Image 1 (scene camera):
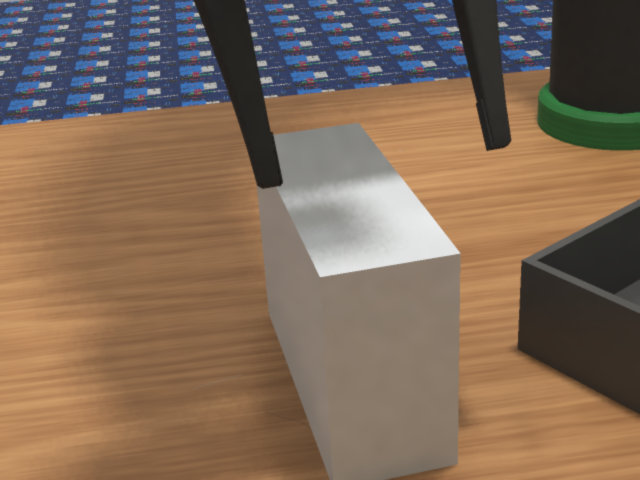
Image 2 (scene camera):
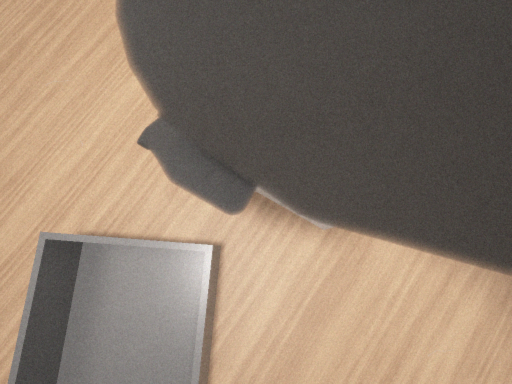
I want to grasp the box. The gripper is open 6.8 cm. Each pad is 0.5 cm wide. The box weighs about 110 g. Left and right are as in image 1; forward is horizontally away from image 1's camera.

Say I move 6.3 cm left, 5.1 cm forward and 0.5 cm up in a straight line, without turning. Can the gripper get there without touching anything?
Yes.
